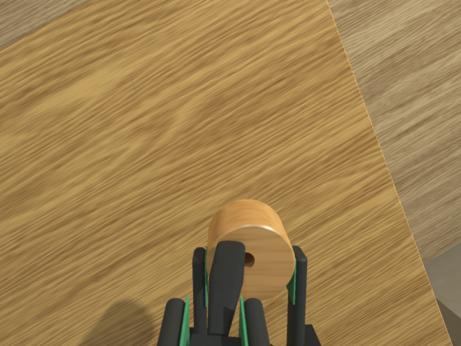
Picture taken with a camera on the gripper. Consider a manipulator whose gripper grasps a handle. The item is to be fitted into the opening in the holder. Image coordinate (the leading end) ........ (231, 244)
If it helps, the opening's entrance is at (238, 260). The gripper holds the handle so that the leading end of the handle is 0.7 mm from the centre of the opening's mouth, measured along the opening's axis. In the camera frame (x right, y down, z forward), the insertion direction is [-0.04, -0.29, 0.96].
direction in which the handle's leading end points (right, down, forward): [0.07, -0.24, 0.97]
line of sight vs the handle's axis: 26.6°
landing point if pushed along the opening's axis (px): (231, 243)
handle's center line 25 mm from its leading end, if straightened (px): (233, 268)
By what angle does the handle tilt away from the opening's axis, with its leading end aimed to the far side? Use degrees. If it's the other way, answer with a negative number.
3.0
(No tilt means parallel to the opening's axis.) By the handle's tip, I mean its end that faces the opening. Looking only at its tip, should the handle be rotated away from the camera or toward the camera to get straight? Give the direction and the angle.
Toward the camera, 3.0°
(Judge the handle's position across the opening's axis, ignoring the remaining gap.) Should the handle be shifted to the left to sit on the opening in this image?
No
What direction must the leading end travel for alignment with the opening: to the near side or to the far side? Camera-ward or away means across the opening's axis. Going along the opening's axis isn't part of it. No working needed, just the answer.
far side
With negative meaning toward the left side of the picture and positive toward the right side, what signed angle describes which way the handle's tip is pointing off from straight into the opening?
+5.9°
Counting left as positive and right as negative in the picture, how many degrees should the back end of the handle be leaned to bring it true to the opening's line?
-5.9°
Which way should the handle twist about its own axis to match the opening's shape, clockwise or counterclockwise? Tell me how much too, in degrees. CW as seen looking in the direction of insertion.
counterclockwise, 1.4°
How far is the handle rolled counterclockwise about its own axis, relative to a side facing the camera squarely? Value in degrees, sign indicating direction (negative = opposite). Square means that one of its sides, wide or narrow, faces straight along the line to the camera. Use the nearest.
6.3
